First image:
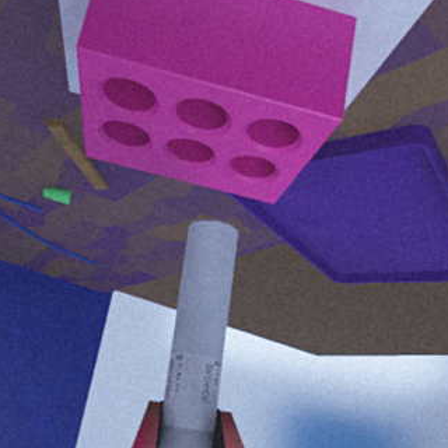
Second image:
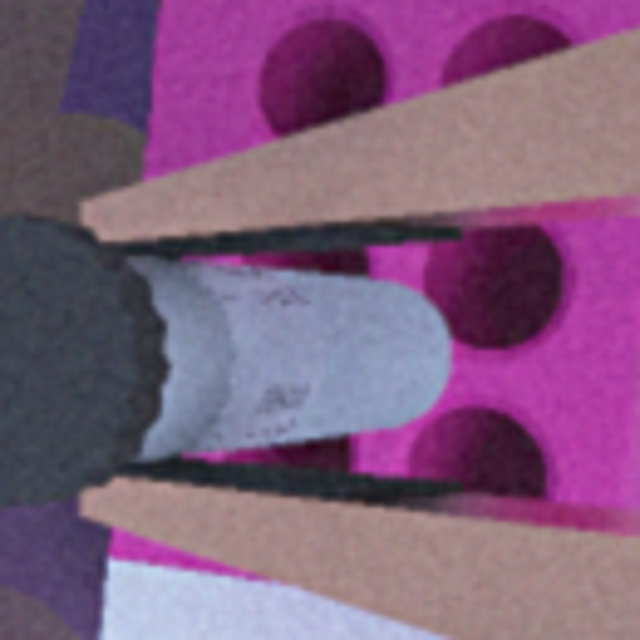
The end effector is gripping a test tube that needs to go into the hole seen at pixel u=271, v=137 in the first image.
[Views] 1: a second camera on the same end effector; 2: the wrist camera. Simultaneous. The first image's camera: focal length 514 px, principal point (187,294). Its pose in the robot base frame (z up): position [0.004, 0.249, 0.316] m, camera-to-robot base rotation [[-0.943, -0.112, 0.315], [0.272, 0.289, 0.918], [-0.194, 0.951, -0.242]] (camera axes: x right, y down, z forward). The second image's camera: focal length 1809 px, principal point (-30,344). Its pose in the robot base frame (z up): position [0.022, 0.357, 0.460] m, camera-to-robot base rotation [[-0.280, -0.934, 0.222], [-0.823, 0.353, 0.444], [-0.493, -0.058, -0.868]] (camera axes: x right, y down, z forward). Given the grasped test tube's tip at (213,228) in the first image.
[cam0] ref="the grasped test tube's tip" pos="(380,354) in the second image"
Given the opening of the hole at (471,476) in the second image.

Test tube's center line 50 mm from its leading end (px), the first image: (195,367)
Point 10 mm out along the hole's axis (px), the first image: (267,161)
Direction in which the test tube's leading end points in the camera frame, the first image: [0.14, -0.96, 0.24]
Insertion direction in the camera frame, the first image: [0.19, -0.95, 0.24]
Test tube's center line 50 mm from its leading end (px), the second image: (223,357)
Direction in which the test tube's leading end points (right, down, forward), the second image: [0.50, 0.00, 0.87]
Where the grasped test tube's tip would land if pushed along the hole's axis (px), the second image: (465,370)
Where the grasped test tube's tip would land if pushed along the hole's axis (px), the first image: (233,130)

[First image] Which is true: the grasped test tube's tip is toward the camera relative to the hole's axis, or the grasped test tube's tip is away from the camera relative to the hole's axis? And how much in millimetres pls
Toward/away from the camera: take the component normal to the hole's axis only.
Toward, 0.4 mm

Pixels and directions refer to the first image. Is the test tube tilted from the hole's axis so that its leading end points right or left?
Left

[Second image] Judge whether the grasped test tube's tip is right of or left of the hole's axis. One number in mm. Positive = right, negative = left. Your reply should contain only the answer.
-0.6

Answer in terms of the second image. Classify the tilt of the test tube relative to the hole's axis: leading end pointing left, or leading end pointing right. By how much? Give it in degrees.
0°

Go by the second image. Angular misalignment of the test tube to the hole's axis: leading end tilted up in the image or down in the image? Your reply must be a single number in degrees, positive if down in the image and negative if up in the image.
-3

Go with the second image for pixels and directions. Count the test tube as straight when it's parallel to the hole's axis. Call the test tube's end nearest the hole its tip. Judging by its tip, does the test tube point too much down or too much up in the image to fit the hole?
up
